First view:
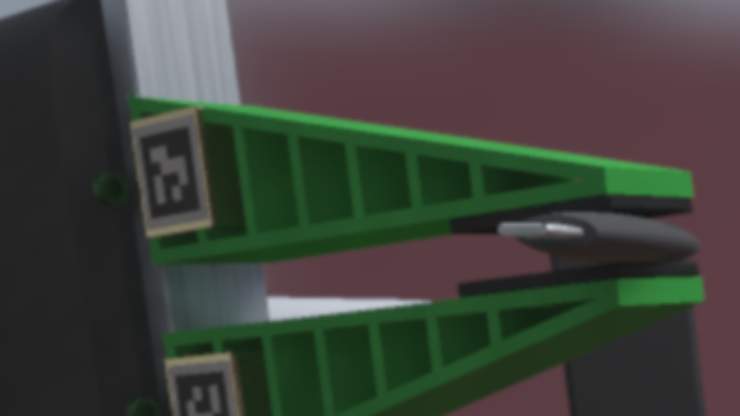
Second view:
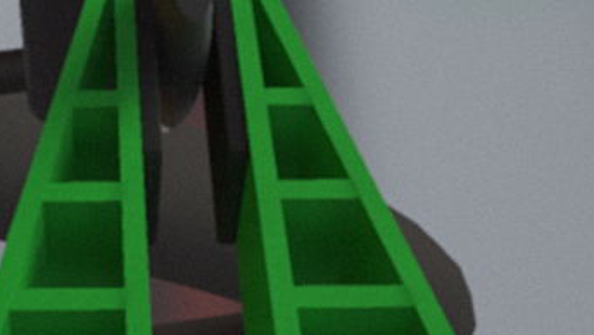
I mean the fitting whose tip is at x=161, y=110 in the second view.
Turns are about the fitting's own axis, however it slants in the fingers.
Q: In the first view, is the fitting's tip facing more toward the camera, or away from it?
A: toward
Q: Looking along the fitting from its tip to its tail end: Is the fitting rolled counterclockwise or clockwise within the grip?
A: clockwise
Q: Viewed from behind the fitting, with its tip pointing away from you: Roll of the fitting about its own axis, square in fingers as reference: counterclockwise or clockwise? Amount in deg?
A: 6 degrees counterclockwise
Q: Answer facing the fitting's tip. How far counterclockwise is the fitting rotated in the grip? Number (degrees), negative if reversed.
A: -6
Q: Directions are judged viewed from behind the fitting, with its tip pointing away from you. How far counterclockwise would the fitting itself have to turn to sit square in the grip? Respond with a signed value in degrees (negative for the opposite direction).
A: -6
